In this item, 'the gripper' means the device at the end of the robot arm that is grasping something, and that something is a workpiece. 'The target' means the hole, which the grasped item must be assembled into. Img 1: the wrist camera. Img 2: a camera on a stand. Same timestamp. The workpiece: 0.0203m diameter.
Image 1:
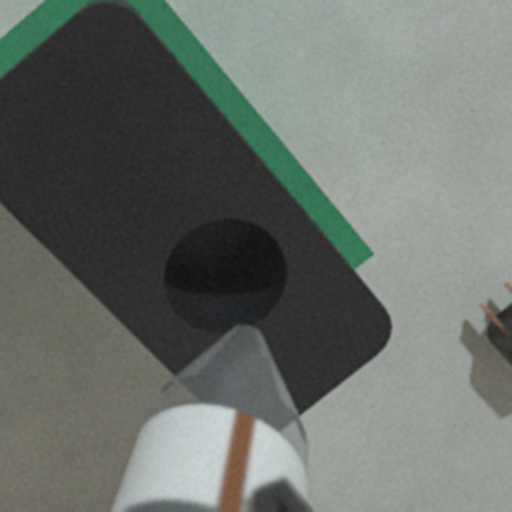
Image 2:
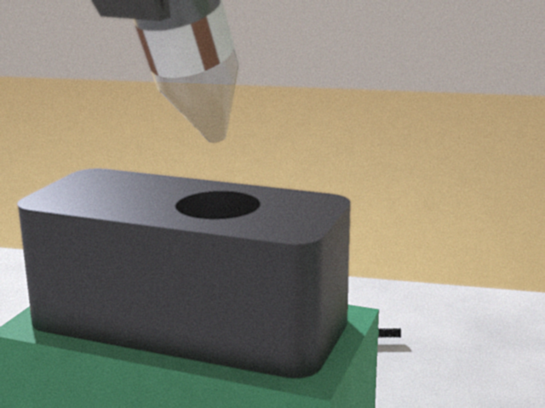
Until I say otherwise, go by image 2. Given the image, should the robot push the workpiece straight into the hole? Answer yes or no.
No. Swing the workpiece's back end 13° right and 17° to the far side, pivoting on its tip. Shift the workpiece 0.8 mm to the far side. Then slide it straight in.
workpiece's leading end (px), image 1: [246, 338]
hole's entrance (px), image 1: [225, 277]
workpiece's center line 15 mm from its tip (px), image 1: [229, 417]
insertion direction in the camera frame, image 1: [-0.11, -0.22, 0.97]
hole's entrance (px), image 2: [217, 204]
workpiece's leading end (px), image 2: [217, 137]
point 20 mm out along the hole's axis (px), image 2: [215, 129]
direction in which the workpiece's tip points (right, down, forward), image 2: [0.22, 0.78, 0.59]
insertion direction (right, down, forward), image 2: [0.01, 0.94, 0.33]
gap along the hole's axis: 18.1 mm
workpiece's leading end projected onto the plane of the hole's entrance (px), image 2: [219, 205]
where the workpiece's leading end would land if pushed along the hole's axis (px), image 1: [225, 281]
